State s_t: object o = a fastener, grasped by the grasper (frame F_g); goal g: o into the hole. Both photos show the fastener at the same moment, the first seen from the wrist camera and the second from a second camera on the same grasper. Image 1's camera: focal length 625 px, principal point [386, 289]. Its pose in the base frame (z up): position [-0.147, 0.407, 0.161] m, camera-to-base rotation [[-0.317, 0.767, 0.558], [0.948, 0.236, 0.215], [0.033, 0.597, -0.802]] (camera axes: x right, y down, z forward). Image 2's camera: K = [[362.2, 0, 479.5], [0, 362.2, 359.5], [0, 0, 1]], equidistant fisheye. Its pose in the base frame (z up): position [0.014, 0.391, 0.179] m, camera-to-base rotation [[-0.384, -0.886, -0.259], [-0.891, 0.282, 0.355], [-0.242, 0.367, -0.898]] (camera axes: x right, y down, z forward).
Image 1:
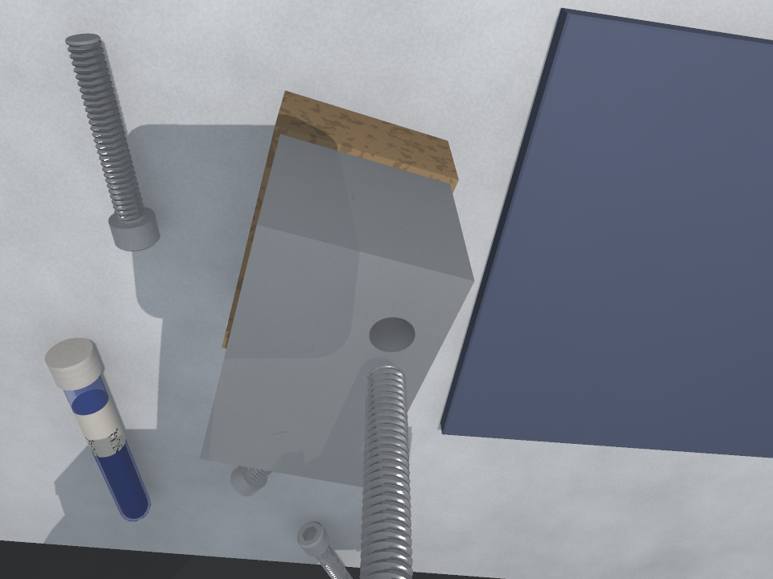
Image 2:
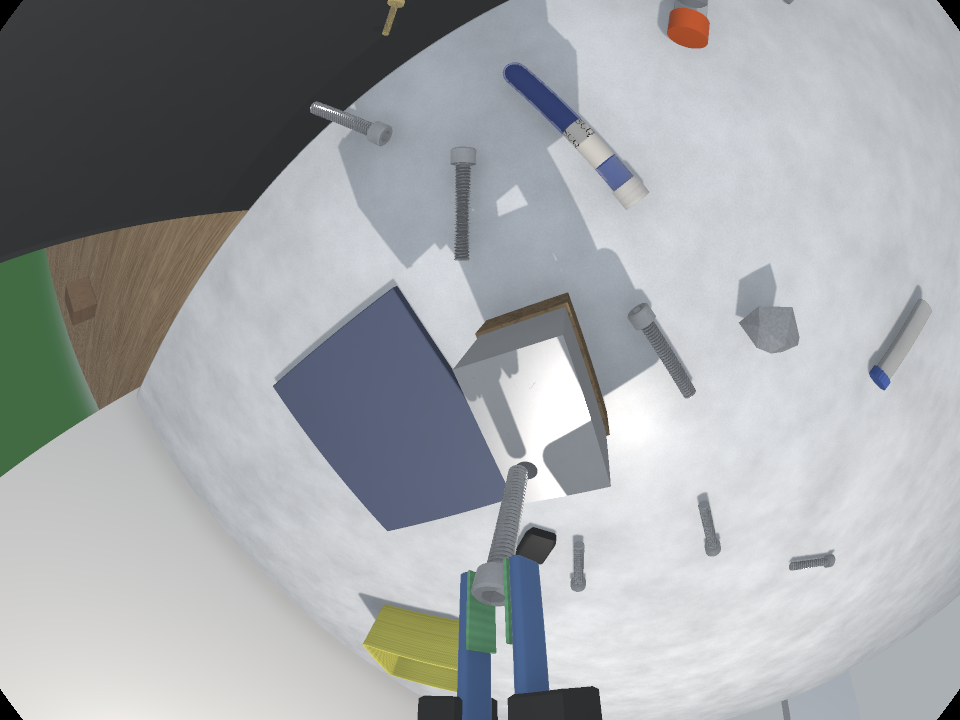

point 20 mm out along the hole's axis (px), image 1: [396, 408]
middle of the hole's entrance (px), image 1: [392, 335]
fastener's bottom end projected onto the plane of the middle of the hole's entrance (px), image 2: [521, 460]
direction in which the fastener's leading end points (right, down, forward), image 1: [0.00, -0.58, 0.82]
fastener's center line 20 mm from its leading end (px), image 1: [386, 458]
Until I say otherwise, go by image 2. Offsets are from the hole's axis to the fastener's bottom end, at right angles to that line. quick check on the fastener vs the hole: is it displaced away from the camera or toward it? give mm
toward the camera, 4.4 mm
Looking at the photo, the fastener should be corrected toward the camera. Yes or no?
No
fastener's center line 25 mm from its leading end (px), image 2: [509, 518]
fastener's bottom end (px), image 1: [386, 378]
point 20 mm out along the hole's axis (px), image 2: [518, 504]
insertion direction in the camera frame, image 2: [0.24, -0.37, 0.90]
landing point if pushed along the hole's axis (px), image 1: [385, 353]
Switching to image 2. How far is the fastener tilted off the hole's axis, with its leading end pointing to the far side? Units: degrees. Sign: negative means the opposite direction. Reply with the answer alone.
0
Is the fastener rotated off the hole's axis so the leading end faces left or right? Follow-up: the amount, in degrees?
2° left
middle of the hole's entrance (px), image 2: [526, 470]
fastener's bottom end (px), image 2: [518, 472]
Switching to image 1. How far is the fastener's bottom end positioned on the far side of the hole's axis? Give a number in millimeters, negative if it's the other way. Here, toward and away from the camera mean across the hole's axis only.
5.0
